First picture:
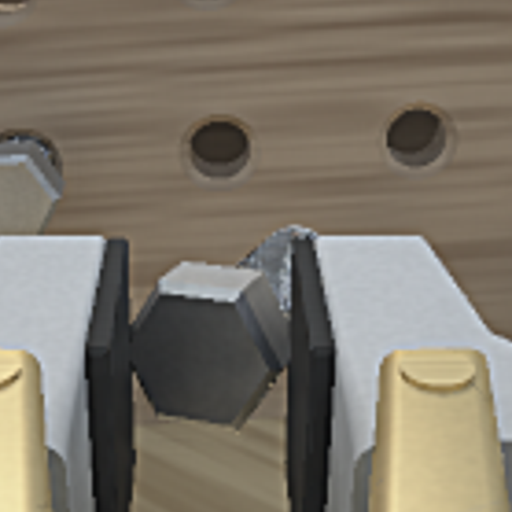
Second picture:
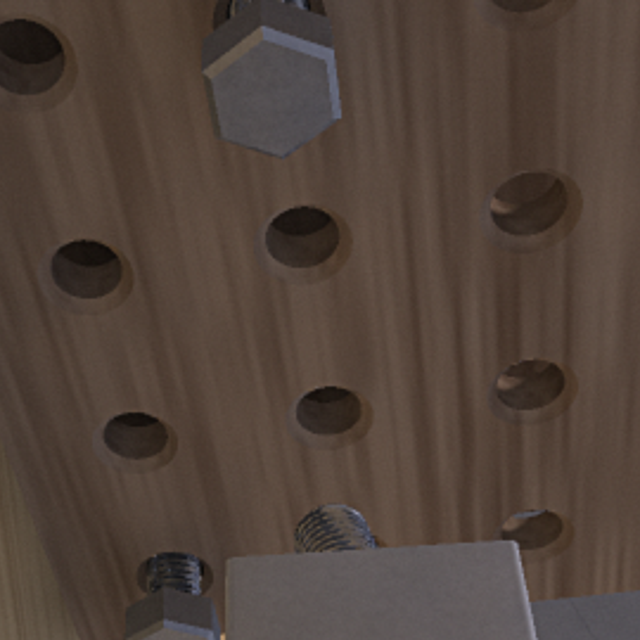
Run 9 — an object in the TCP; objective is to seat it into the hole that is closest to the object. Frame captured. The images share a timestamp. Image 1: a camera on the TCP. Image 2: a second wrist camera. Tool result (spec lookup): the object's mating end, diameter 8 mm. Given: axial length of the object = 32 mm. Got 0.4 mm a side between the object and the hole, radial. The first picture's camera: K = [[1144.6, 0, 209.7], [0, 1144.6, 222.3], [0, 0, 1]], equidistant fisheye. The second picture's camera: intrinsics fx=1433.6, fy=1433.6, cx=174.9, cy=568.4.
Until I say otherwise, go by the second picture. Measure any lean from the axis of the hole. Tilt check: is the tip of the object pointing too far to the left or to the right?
left
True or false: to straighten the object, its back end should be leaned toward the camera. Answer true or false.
false
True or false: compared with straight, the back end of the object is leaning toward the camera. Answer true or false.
true
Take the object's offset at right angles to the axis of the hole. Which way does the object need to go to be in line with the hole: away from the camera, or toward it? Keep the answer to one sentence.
It needs to go toward the camera.
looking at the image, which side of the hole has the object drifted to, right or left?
right
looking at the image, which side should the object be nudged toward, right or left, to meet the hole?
left
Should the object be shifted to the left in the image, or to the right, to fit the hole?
It should be shifted to the left.
